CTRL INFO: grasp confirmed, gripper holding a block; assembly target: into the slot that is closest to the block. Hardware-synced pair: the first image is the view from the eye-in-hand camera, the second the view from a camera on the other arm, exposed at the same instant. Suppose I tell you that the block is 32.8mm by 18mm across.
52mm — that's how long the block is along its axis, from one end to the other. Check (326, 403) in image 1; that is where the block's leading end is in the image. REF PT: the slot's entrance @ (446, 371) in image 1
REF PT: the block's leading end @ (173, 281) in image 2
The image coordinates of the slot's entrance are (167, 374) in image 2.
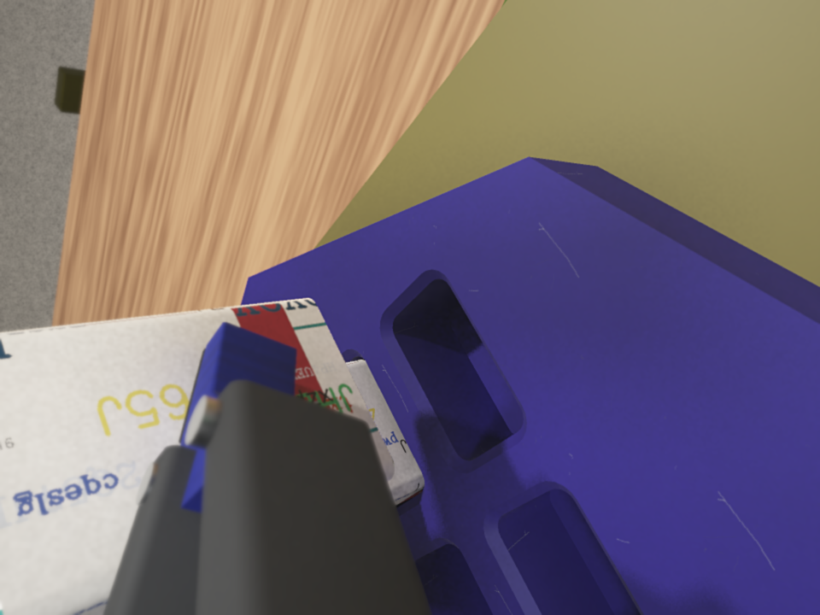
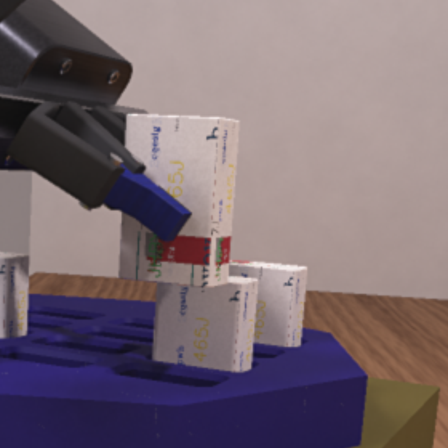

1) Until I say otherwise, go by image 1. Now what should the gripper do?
It's lined up and straight, so push it straight in.

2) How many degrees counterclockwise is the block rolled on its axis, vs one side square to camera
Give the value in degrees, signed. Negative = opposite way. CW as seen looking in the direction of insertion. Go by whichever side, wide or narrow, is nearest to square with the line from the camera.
18

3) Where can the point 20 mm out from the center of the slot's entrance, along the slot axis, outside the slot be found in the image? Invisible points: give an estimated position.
(374, 390)

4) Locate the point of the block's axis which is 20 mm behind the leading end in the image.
(218, 432)

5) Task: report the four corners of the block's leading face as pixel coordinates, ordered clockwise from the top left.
(312, 291), (401, 472), (341, 514), (266, 346)

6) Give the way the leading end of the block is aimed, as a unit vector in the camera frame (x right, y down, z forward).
[0.69, -0.10, 0.72]

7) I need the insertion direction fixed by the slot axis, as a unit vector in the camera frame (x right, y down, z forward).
[0.69, -0.09, 0.71]

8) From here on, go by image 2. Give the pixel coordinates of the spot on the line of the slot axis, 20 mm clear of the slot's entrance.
(171, 314)

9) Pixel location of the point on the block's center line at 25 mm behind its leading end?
(177, 202)

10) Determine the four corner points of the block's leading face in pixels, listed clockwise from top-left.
(115, 278), (138, 274), (229, 283), (210, 288)

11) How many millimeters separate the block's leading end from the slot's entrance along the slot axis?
30.9 mm

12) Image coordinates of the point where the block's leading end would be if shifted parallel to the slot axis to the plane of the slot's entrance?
(166, 374)

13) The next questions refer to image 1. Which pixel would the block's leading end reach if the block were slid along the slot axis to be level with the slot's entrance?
(446, 371)
